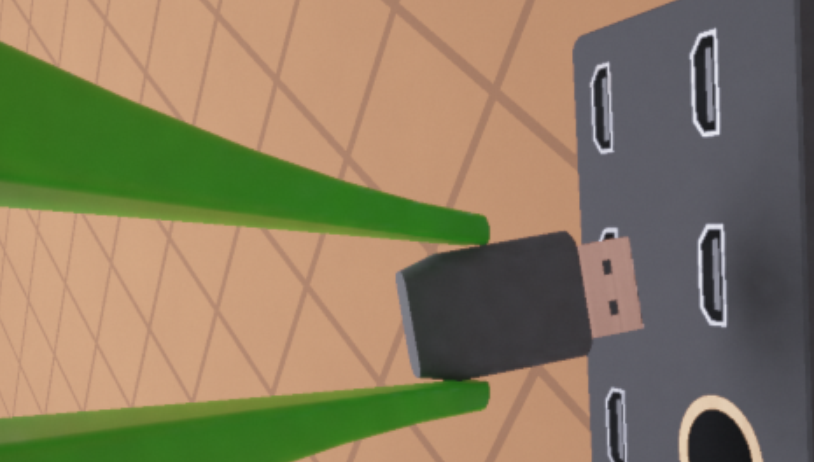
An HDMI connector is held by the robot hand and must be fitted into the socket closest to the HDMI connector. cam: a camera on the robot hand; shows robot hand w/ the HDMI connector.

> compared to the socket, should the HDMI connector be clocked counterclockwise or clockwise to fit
clockwise
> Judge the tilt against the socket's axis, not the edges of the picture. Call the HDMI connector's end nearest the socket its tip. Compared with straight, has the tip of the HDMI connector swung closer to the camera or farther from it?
closer
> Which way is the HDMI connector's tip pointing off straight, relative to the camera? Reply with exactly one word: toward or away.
toward
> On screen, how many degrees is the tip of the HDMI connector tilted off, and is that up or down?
5°, up
